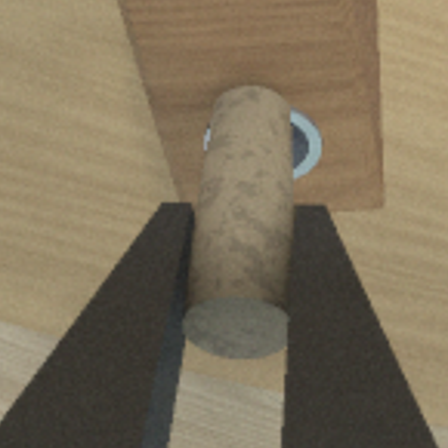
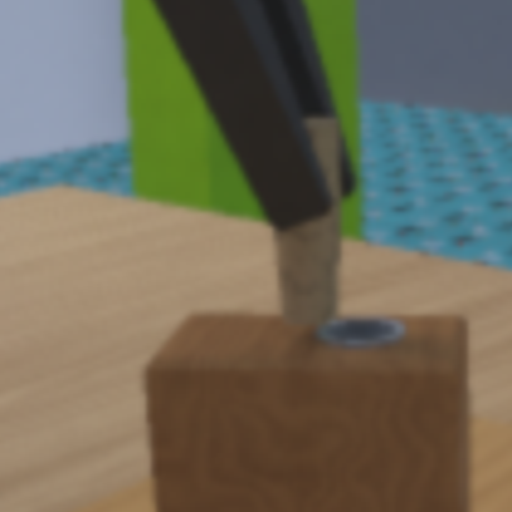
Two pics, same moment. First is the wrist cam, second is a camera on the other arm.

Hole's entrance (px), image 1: (263,146)
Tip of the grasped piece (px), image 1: (251,113)
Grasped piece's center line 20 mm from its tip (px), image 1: (245,216)
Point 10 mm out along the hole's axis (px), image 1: (260,194)
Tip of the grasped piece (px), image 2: (310,317)
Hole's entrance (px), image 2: (360,329)
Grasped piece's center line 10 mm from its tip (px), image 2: (308,269)
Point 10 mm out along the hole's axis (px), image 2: (358,281)
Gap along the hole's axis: 2.5 mm
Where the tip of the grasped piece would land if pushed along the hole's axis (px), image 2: (311,329)
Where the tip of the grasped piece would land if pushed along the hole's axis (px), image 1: (252,101)
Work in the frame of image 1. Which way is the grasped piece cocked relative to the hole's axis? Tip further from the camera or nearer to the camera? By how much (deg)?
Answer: 0 deg
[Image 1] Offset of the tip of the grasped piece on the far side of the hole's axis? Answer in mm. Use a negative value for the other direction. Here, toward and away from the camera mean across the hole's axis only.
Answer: -9.8
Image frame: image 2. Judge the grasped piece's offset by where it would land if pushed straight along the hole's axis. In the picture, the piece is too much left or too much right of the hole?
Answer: Too much left
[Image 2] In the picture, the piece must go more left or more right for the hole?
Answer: More right
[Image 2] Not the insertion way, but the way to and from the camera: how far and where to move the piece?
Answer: 1.6 mm closer to the camera
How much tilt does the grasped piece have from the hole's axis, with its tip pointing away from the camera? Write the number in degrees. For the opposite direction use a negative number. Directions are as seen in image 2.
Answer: 0
